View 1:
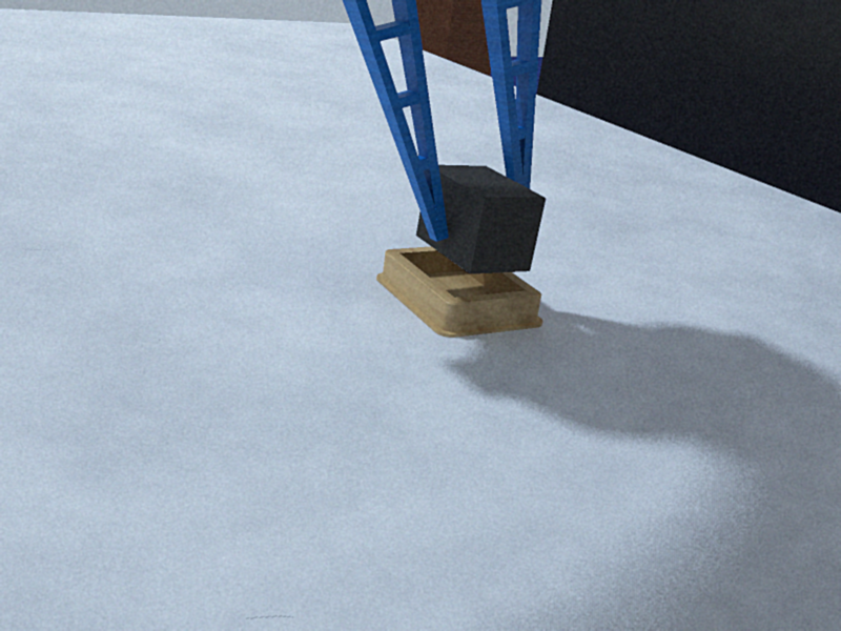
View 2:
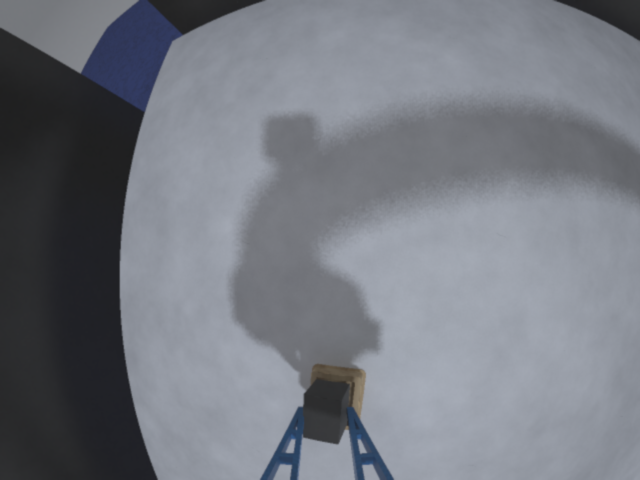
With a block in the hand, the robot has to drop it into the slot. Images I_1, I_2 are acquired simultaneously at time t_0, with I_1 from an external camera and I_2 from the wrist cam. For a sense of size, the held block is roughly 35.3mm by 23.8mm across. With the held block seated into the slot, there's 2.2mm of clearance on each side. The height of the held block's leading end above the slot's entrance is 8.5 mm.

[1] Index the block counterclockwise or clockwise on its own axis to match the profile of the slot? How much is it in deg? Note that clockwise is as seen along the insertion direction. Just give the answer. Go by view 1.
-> 1.8 degrees clockwise

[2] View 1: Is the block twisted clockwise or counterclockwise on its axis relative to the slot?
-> counterclockwise

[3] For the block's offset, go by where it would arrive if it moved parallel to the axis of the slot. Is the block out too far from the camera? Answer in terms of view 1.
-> No

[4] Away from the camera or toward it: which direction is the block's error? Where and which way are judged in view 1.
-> Toward the camera.

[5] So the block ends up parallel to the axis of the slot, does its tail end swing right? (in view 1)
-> no

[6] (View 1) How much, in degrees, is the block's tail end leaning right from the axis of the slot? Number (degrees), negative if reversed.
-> +2.2

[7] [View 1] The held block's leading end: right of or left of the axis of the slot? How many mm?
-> 3 mm right

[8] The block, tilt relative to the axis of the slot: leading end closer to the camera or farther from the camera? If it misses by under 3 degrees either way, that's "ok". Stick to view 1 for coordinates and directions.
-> ok

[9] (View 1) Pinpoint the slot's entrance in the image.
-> (461, 271)

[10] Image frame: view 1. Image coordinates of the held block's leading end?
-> (471, 253)

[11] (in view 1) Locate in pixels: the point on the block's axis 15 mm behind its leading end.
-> (479, 211)

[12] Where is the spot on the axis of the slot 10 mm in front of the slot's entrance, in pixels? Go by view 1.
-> (465, 244)

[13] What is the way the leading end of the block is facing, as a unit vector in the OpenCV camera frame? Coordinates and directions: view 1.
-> [-0.16, 0.91, 0.38]

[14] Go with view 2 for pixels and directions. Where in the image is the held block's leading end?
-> (331, 402)

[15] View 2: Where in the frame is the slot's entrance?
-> (333, 402)

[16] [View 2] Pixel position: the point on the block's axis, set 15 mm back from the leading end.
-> (325, 412)

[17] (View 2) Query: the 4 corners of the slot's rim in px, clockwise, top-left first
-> (316, 377), (355, 382), (349, 426), (313, 420)

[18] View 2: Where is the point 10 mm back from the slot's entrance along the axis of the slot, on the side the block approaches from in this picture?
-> (330, 409)

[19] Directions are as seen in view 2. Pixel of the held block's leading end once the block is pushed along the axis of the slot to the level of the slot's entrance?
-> (334, 397)

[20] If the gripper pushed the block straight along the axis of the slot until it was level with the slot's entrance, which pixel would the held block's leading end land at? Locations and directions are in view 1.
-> (468, 276)
